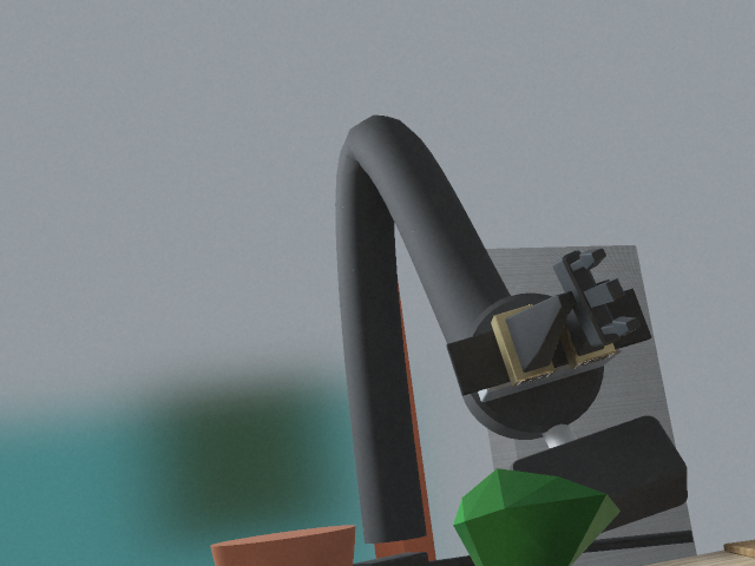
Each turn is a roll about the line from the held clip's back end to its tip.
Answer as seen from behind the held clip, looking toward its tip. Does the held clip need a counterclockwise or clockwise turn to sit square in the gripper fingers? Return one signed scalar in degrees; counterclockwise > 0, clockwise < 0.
8
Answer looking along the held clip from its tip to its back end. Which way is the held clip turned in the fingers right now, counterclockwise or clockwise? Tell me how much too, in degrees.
Counterclockwise, 8°
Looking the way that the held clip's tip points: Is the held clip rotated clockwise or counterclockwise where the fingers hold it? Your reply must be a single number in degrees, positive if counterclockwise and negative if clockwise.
-8
